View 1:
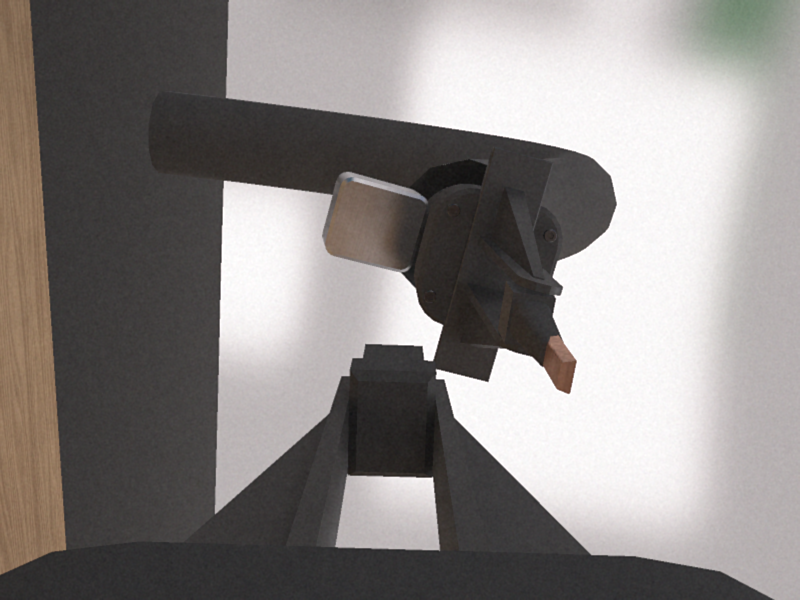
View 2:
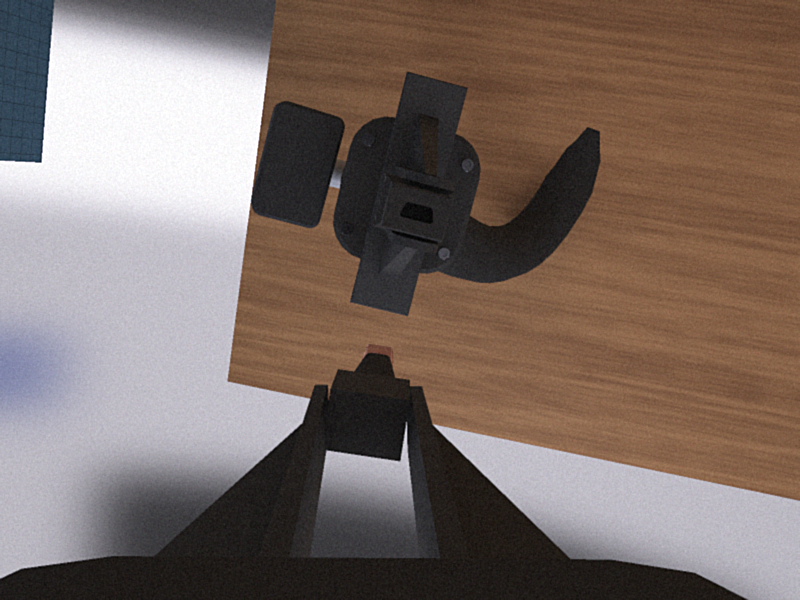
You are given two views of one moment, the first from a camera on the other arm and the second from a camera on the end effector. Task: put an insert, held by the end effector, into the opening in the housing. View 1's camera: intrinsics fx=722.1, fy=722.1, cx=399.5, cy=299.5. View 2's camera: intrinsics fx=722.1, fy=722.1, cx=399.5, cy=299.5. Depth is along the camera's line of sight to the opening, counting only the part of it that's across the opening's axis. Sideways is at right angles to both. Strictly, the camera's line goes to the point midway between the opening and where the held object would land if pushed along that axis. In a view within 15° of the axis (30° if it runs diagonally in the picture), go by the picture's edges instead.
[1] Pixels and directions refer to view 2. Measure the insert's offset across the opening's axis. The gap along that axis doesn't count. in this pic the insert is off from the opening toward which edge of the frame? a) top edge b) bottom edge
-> b

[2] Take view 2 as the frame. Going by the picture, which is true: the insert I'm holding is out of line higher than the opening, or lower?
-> lower

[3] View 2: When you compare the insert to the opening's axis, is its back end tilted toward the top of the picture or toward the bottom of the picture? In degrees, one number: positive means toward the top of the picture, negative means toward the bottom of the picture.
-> 1

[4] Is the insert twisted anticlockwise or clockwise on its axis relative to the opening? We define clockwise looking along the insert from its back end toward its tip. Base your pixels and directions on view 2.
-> anticlockwise

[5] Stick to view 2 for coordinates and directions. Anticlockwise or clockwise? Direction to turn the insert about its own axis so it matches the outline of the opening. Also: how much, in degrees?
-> clockwise, 6 deg

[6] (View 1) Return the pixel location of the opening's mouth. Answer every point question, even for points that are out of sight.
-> [392, 382]

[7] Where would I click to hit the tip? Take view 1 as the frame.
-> [566, 376]

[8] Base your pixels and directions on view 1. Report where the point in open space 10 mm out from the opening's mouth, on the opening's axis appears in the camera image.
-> [393, 367]

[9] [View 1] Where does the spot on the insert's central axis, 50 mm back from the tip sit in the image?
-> [523, 311]

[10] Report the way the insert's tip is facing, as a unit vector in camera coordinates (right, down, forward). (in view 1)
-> [0.00, 0.25, -0.97]

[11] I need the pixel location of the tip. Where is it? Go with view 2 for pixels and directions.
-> [379, 351]

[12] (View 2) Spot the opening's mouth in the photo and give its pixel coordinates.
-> [417, 212]

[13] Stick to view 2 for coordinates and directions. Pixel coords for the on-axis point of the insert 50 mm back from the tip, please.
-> [366, 419]

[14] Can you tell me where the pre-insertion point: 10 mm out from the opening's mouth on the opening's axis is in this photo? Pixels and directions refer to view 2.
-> [420, 215]

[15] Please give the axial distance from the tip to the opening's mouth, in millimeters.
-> 4.1 mm

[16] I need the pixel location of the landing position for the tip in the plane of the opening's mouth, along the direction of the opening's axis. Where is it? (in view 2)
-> [379, 347]

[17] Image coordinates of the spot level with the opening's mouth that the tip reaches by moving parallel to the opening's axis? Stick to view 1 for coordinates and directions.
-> [571, 383]

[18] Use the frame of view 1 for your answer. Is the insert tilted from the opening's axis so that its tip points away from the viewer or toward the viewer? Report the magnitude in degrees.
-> away, 3 deg

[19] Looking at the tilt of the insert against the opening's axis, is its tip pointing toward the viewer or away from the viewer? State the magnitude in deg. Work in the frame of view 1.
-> away, 3 deg
